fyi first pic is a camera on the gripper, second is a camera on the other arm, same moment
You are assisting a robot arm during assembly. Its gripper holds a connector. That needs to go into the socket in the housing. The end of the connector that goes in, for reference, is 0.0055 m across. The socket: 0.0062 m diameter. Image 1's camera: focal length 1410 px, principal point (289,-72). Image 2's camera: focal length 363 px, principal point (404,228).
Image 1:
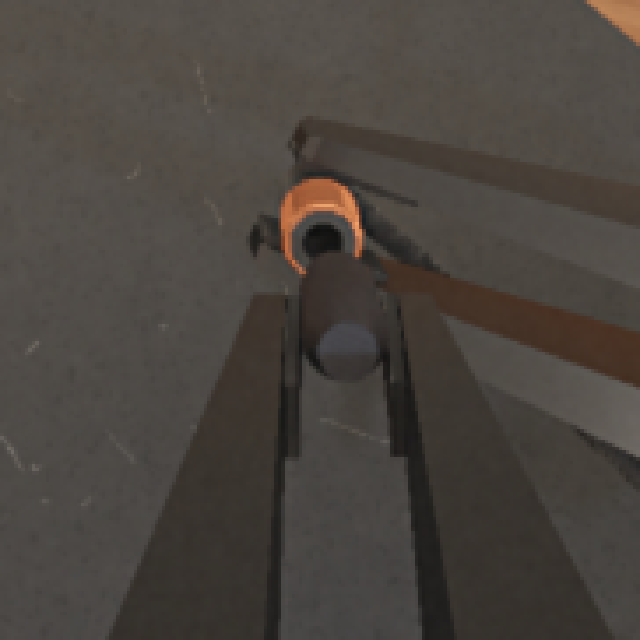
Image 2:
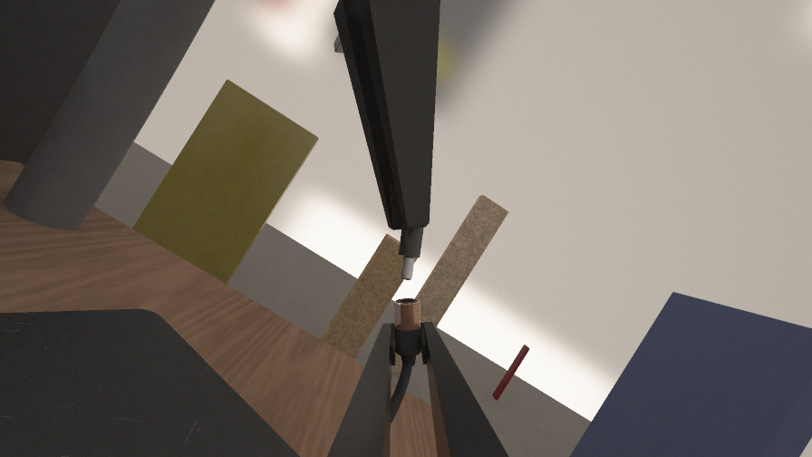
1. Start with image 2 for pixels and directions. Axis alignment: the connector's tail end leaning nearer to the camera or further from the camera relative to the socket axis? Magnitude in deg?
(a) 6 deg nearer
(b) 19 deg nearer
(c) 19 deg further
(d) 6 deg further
d
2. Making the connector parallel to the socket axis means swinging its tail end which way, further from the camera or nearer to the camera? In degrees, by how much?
Nearer, 6 deg
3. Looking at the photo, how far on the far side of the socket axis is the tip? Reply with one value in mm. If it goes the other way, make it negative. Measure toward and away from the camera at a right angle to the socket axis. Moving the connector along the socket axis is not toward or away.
-1.3
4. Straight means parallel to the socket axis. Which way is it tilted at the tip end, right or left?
left
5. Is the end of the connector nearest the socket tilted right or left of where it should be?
left
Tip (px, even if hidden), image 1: (334,273)
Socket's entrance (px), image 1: (323,242)
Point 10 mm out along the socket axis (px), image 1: (326,268)
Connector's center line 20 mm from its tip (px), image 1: (339,303)
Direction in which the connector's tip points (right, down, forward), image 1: [0.00, 0.05, 1.00]
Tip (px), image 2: (405,279)
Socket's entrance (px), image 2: (406,300)
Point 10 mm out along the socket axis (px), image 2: (406,279)
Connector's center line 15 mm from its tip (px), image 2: (410,247)
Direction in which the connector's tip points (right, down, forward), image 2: [-0.13, 0.99, -0.07]
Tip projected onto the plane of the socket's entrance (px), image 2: (406,301)
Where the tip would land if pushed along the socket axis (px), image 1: (330,247)
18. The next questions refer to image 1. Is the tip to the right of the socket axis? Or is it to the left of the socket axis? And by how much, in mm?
Right, 1.0 mm
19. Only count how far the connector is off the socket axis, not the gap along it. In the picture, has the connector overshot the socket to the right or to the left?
It has overshot to the right.
